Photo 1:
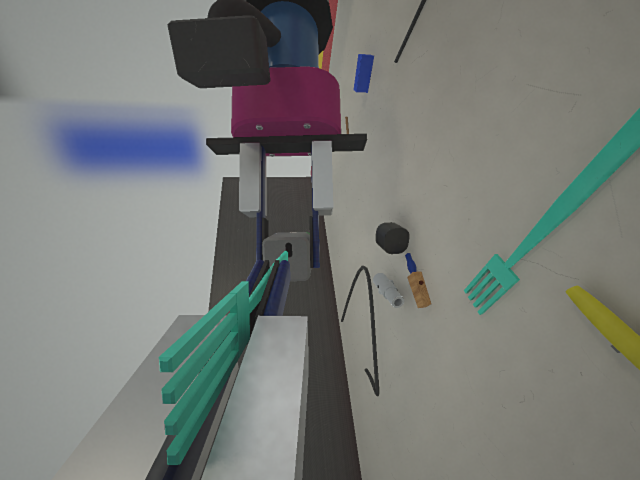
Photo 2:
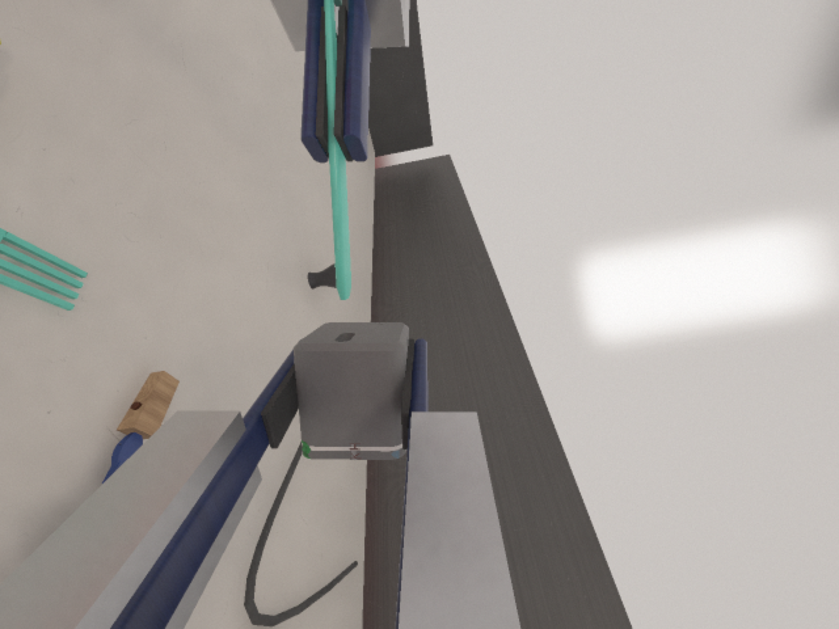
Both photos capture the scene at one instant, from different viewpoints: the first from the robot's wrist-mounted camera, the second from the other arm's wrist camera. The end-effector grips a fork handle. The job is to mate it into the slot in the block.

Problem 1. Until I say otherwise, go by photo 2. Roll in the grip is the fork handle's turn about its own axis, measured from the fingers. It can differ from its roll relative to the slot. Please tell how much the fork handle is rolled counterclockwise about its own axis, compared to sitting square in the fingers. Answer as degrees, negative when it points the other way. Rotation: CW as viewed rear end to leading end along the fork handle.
0
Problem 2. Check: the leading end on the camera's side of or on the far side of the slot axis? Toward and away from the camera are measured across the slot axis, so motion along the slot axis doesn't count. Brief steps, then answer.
Photo 2: leading end at (344, 299), slot at (345, 337)
Photo 1: leading end at (286, 256), slot at (288, 250)
Let g be the gap along the axis, d the offset away from photo 2's camera, and s the offset to the right in photo 2
s ≈ 0.5 mm
In photo 2 it looks 11.8 mm out along the axis: 0.97 g + 0.25 d = 11.8
In photo 1 it looks 1.5 mm across the axis (right is positive): 0.82 d - 0.57 s = 1.5
Solving: g = 11.6 mm, d = 2.2 mm
So: Far side
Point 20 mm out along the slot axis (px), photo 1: (284, 255)
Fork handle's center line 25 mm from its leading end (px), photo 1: (279, 265)
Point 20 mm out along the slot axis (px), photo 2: (341, 272)
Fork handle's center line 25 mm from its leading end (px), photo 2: (340, 215)
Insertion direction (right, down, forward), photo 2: [0.01, 0.98, 0.19]
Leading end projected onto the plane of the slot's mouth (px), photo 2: (346, 335)
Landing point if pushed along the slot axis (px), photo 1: (289, 253)
